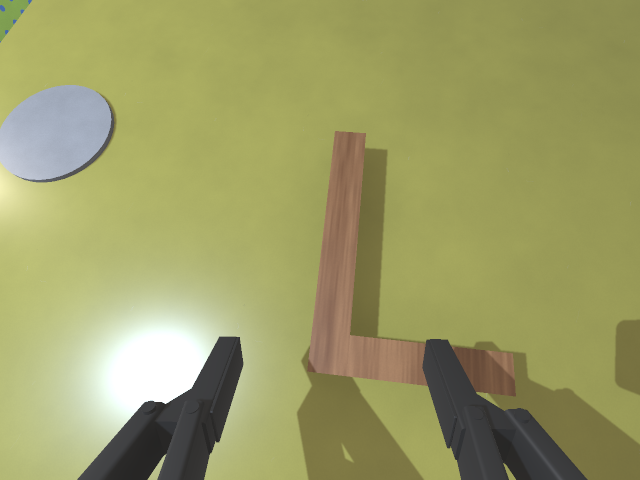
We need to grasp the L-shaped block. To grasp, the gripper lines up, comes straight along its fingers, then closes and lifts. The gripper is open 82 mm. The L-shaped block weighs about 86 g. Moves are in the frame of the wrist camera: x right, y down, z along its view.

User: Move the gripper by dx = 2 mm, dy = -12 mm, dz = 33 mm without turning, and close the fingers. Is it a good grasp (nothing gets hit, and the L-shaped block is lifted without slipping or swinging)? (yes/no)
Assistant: yes
